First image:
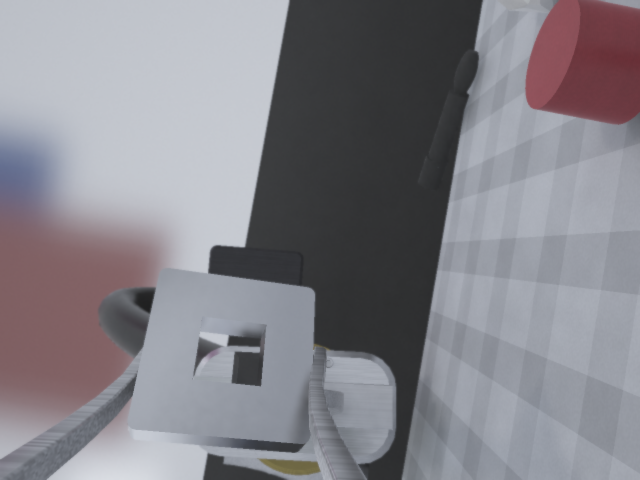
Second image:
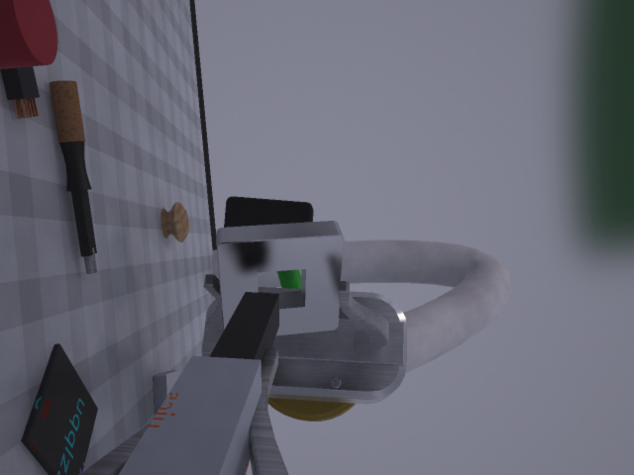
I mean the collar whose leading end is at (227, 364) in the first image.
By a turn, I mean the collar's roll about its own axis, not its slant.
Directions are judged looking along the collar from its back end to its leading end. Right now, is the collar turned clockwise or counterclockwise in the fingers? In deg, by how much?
counterclockwise, 2.1 degrees
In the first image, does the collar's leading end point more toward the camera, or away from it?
away
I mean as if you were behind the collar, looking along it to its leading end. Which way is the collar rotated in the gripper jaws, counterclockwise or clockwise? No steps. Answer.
counterclockwise
